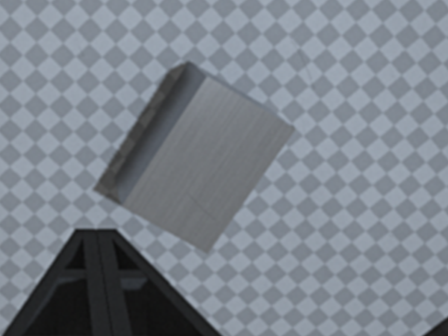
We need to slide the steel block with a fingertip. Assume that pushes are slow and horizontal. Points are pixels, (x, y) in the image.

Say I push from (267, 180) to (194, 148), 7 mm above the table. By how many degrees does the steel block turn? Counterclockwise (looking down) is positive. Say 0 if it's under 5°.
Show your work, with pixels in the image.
In the image, it goes mostly left.
The center of mass is at (198, 154). Projected to the push's height, it's at (192, 146).
The push's line passes through the center of mass.
Pushing left, through the center of mass, slides it with almost no turn.
Answer: 0
